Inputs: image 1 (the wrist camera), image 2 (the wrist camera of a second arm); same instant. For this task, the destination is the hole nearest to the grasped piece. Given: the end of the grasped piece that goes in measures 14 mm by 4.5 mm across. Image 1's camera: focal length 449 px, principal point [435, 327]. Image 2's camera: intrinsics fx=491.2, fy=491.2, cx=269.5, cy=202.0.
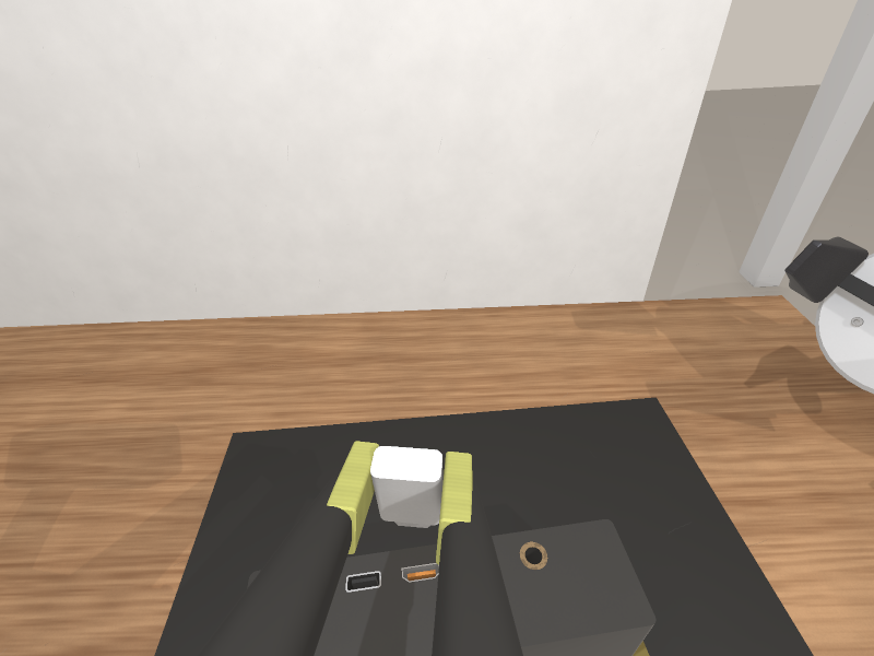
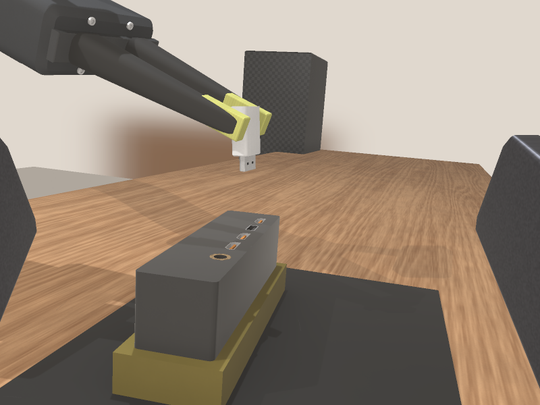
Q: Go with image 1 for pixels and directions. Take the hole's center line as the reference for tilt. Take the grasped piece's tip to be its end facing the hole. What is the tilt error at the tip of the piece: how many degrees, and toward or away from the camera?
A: 5° away from the camera
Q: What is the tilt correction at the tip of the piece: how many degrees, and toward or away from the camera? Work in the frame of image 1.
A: 5° toward the camera
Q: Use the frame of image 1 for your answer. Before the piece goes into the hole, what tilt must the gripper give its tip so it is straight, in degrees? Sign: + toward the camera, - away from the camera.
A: +5°
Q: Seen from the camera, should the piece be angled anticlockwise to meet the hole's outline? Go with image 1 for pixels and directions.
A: Yes
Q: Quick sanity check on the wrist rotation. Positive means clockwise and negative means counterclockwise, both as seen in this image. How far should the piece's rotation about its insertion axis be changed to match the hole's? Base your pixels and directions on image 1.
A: -13°
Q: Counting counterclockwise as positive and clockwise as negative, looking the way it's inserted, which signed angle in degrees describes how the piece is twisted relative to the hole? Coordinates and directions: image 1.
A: -13°
